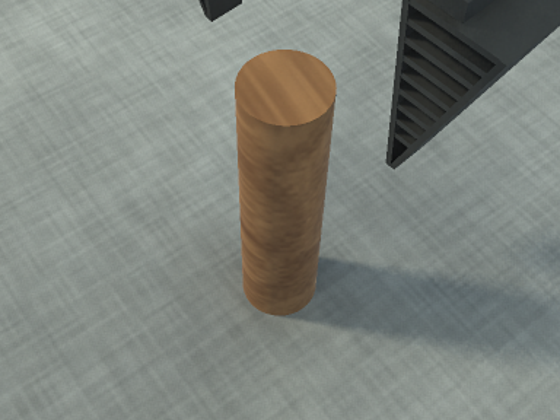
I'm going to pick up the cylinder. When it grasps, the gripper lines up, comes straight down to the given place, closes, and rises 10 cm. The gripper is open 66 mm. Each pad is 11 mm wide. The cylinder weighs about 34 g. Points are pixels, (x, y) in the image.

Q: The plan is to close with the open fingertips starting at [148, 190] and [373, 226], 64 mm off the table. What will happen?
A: It's held firmly, and lifts cleanly.
